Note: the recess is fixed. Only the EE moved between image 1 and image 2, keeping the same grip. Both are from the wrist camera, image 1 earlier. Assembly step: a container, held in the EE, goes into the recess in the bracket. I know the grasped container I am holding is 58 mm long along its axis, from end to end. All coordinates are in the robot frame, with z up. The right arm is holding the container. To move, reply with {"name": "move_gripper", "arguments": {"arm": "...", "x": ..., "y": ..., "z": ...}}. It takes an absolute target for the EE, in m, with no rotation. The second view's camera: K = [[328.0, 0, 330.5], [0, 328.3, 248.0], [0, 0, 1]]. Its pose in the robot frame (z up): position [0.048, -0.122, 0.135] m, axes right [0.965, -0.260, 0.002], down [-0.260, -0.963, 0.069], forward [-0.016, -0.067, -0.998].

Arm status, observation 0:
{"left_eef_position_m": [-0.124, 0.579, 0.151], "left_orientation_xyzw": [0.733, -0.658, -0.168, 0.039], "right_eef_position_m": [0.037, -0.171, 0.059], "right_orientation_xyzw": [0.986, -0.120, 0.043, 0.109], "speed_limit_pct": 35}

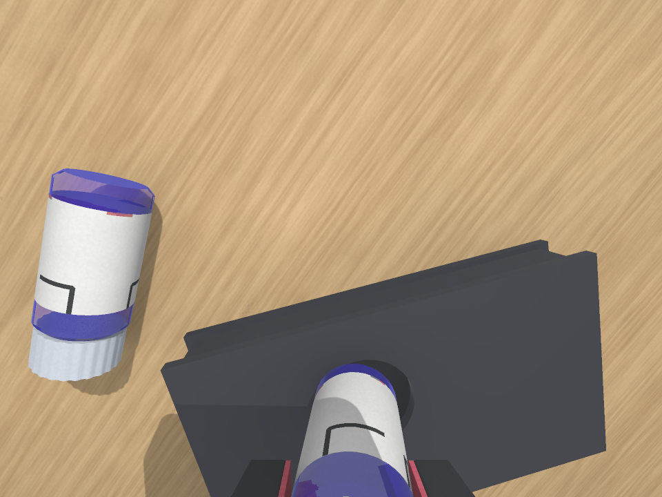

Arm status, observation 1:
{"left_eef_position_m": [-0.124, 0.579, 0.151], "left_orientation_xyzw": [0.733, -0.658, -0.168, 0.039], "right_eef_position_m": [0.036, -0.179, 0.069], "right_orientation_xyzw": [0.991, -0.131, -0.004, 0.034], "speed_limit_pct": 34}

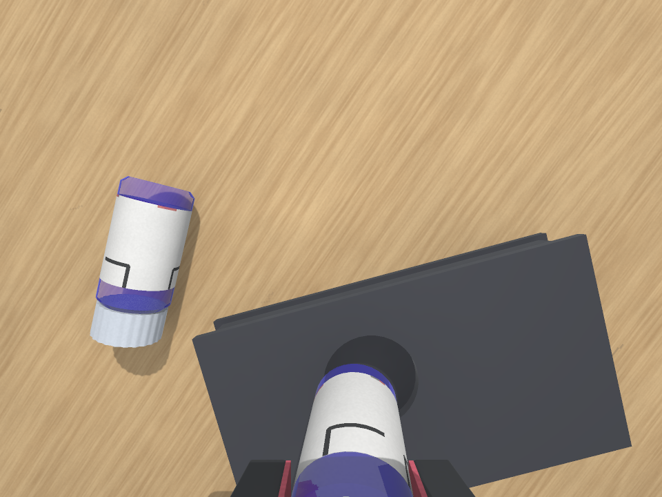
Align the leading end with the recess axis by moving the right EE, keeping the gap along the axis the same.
{"name": "move_gripper", "arguments": {"arm": "right", "x": 0.042, "y": -0.181, "z": 0.069}}

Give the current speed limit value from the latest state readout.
34%

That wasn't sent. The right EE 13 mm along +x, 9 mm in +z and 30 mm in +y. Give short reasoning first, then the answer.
Now at [0.036, -0.179, 0.069]
Move by [0.013, 0.030, 0.009]
x: 0.036 + 0.013 = 0.049
y: -0.179 + 0.030 = -0.149
z: 0.069 + 0.009 = 0.078
Final answer: {"name": "move_gripper", "arguments": {"arm": "right", "x": 0.049, "y": -0.149, "z": 0.078}}
